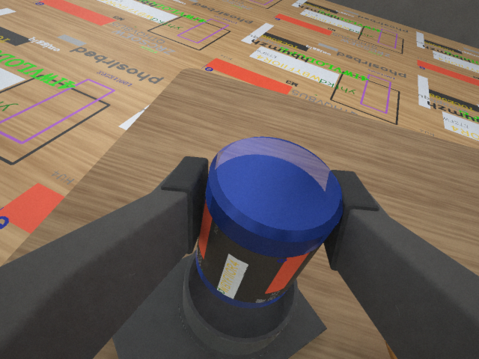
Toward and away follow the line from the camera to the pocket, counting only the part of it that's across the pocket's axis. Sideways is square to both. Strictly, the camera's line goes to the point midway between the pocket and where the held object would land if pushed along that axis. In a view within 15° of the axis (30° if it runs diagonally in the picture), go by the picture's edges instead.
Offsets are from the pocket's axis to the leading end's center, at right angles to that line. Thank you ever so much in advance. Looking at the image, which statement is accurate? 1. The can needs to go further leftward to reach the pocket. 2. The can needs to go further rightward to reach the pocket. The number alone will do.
2

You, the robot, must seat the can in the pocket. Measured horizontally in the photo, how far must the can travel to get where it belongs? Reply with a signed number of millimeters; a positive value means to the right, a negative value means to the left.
+2.2 mm
